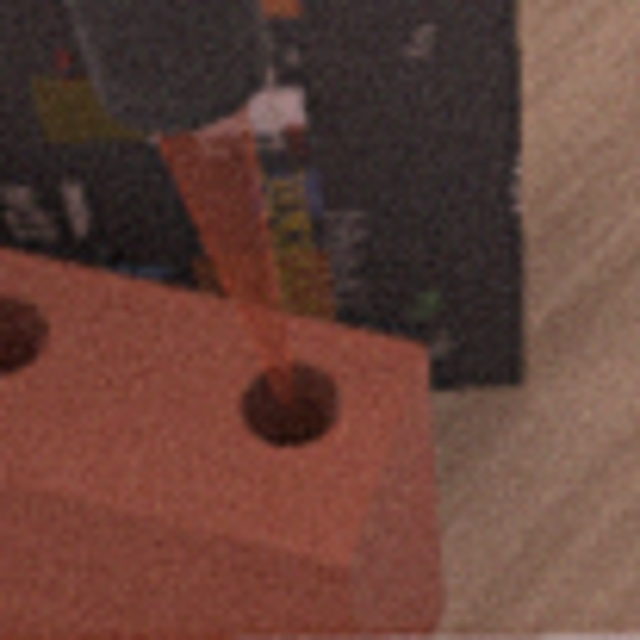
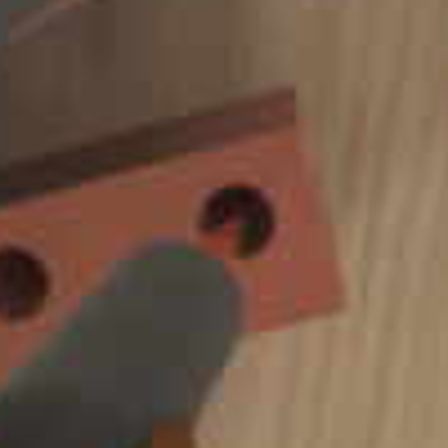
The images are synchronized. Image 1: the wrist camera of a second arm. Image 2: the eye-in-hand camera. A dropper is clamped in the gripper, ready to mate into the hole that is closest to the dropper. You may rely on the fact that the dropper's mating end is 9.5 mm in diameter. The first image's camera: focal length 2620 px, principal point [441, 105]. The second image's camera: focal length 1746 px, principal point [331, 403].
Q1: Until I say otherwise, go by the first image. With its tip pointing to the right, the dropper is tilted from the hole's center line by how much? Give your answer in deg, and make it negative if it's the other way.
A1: 5
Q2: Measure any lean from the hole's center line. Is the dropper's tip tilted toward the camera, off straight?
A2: Yes.
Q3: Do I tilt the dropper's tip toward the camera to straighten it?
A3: No.
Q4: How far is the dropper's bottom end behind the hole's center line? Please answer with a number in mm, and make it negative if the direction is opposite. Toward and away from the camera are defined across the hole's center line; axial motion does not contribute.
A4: 0
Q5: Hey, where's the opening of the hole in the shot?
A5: [290, 404]
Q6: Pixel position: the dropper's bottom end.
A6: [288, 400]
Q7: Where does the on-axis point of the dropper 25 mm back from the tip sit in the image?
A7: [241, 249]
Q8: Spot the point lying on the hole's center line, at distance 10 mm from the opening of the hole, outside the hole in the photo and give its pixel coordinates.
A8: [282, 350]
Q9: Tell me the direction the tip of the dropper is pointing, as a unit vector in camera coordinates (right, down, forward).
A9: [0.14, 0.66, 0.74]
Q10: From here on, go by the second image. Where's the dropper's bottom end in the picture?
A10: [236, 223]
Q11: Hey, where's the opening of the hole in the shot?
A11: [237, 222]
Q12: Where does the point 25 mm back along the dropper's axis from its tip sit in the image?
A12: [208, 261]
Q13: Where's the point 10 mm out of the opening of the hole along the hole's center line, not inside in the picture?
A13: [235, 235]
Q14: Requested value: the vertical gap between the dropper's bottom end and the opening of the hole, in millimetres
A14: 1 mm
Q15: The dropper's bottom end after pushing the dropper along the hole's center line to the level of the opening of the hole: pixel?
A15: [236, 222]
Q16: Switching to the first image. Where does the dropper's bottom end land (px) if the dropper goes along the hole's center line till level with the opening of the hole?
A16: [289, 403]
